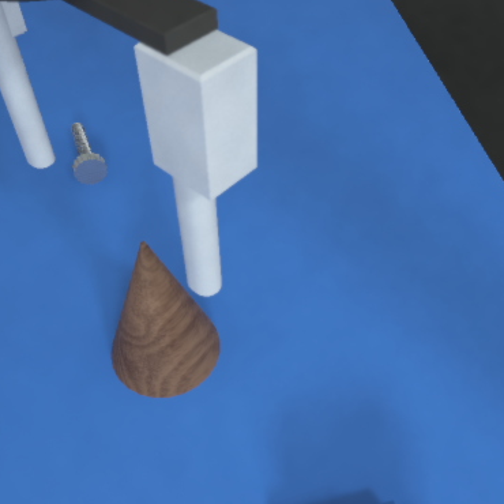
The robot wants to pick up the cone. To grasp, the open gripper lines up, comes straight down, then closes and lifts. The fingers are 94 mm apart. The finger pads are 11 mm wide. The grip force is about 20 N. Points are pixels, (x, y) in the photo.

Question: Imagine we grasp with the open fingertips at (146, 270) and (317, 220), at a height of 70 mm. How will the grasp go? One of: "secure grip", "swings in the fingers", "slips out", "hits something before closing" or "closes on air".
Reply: hits something before closing
